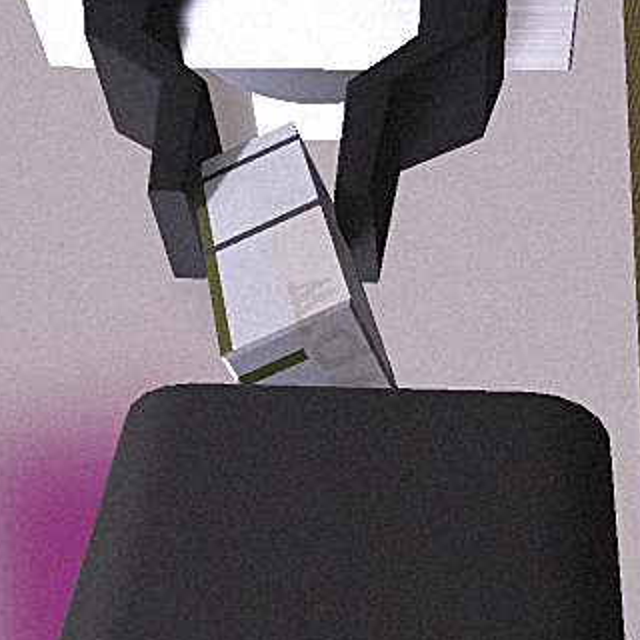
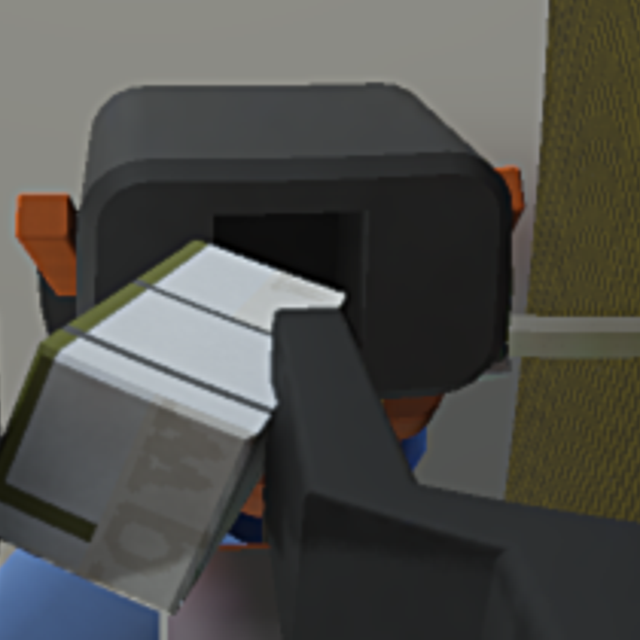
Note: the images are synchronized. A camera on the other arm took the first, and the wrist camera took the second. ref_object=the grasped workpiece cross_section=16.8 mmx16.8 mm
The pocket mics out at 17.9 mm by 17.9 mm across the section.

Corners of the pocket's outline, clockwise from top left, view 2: (213, 214), (368, 210), (363, 348), (210, 353)
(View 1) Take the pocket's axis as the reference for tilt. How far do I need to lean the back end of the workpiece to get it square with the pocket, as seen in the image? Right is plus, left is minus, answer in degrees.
15°
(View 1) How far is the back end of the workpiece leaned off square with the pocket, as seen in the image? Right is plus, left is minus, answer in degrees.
-15°
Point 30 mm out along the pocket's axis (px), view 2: (325, 384)
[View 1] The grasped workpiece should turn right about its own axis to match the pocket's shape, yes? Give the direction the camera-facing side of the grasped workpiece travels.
Yes
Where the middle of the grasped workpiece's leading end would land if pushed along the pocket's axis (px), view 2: (232, 291)
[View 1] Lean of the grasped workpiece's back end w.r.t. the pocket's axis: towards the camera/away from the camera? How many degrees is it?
10° away
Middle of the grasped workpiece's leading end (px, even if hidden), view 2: (242, 336)
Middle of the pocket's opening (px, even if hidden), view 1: (357, 479)
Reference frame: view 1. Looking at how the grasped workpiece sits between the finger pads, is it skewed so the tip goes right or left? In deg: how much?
16° right
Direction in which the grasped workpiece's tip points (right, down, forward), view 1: [0.17, 0.56, -0.81]
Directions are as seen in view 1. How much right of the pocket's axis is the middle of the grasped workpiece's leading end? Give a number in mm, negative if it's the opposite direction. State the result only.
-7
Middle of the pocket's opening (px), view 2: (289, 284)
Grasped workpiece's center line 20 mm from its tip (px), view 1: (290, 289)
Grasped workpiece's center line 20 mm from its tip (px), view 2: (198, 385)
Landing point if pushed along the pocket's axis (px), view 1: (299, 472)
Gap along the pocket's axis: 14 mm
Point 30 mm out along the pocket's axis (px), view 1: (378, 298)
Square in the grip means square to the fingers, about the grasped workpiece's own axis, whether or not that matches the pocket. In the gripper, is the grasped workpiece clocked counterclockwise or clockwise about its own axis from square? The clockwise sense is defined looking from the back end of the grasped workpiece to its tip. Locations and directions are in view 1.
Clockwise
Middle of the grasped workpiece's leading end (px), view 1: (314, 379)
